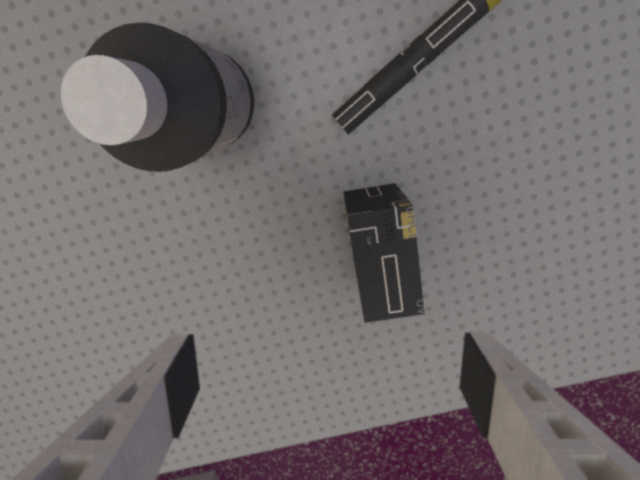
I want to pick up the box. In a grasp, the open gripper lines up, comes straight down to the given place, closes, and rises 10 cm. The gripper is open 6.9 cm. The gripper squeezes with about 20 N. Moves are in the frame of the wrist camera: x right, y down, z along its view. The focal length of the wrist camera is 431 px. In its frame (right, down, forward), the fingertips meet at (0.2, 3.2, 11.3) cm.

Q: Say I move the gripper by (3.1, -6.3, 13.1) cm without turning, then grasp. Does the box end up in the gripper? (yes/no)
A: no

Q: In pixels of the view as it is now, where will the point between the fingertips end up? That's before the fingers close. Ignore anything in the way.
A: (378, 184)

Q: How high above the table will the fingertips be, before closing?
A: 3.2 cm
